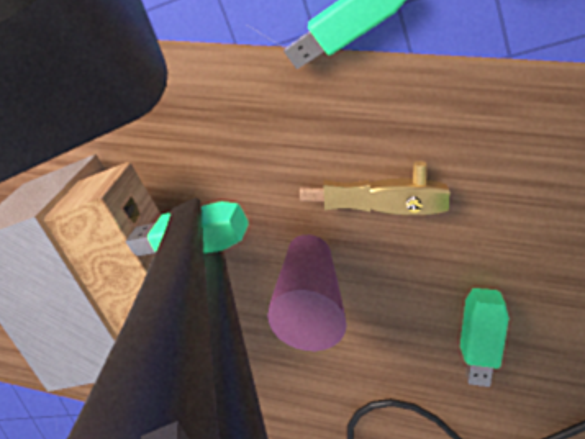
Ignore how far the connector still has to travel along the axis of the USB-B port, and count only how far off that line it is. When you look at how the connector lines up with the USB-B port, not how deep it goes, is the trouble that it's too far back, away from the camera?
No
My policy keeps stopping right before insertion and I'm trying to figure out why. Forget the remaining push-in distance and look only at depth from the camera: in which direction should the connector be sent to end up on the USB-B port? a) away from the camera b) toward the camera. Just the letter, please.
a
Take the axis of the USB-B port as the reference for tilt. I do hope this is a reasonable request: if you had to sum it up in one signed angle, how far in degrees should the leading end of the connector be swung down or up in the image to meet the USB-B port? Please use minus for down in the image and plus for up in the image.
-4°
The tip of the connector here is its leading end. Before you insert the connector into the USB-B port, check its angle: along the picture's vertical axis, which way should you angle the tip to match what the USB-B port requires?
Down
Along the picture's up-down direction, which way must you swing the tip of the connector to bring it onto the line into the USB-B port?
Downward
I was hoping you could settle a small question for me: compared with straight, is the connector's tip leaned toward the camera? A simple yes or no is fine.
No
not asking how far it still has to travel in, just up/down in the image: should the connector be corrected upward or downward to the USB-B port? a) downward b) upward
b
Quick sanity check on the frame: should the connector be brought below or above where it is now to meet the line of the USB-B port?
Above
